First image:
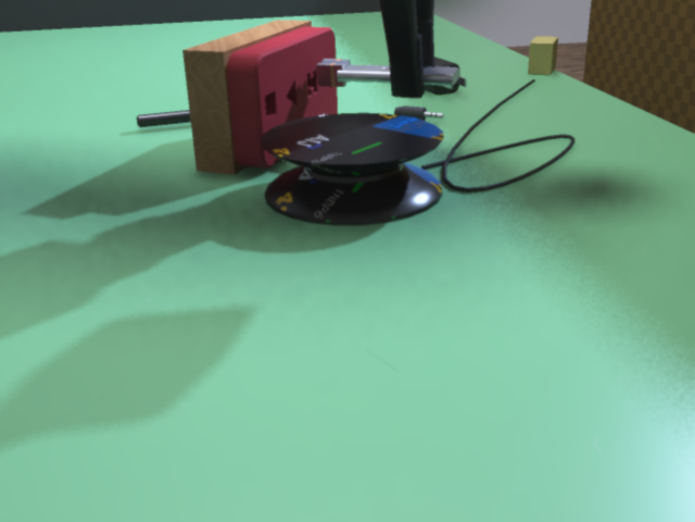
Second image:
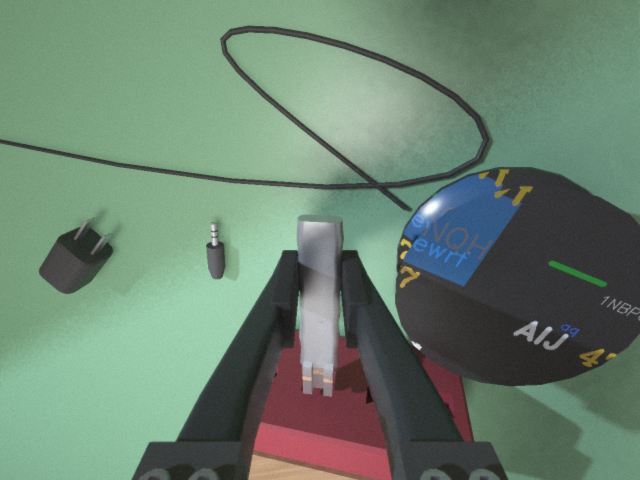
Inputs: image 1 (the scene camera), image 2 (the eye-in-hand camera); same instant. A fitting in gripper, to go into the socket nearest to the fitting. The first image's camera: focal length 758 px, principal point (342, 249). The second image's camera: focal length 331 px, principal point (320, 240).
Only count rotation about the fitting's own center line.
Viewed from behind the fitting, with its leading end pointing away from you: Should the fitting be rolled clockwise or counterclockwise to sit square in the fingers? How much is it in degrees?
Counterclockwise, 7°
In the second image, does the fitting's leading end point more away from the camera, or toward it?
Away
